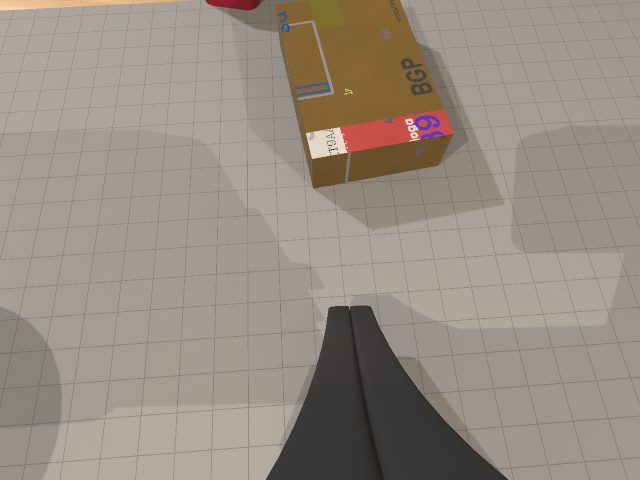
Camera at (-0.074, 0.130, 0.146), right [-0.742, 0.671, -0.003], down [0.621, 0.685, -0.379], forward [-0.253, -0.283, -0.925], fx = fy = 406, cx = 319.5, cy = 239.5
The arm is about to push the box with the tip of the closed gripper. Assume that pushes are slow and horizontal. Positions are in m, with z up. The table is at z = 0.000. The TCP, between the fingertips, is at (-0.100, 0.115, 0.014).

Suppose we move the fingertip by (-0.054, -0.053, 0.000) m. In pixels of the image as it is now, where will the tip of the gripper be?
(355, 124)

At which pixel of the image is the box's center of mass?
(355, 83)

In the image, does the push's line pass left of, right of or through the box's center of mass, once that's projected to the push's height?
Through it

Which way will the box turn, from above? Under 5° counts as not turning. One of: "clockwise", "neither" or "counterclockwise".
neither
